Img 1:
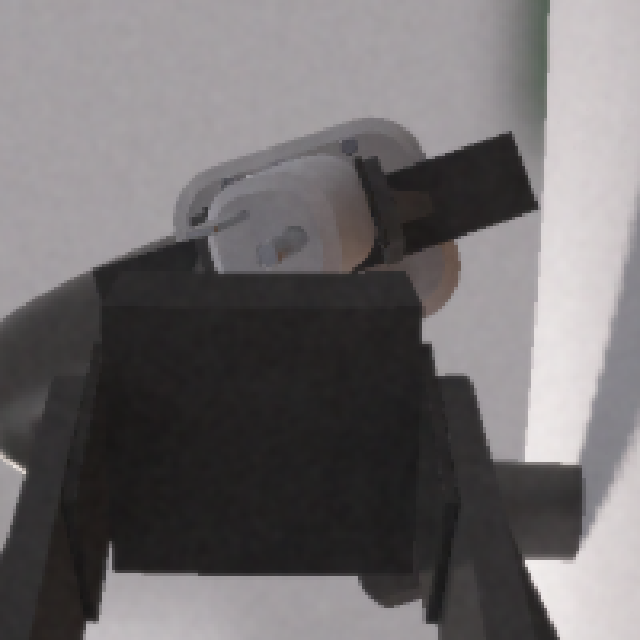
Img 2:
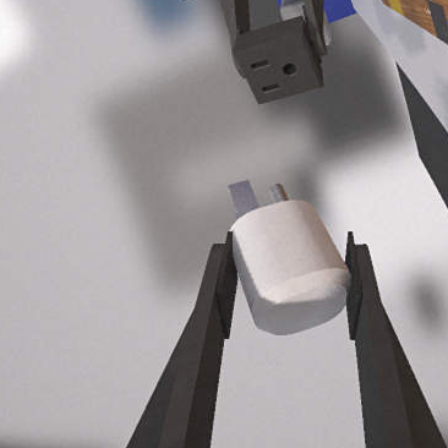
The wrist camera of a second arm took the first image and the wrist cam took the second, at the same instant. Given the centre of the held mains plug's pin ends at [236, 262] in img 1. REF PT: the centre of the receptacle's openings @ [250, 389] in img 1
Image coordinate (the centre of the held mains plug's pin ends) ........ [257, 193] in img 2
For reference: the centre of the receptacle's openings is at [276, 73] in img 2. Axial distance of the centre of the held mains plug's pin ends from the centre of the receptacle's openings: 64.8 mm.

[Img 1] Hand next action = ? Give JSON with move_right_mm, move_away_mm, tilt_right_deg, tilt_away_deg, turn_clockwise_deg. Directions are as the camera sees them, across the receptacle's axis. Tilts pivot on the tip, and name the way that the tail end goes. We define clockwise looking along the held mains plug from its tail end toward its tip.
{"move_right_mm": 4.0, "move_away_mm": -0.4, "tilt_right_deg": -20, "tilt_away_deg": 4, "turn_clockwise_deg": -16}

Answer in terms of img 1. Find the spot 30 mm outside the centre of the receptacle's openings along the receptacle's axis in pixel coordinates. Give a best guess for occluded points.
[255, 318]

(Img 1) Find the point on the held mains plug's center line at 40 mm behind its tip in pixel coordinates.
[310, 218]

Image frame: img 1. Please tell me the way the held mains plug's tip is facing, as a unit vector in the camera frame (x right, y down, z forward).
[-0.35, 0.07, -0.94]

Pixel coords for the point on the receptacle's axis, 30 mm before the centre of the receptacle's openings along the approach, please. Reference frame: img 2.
[273, 118]

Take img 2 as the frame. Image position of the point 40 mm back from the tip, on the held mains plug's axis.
[301, 298]

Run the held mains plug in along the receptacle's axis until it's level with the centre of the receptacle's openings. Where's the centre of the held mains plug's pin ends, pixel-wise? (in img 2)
[267, 76]

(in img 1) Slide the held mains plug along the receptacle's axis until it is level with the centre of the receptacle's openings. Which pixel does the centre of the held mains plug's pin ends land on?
[215, 387]
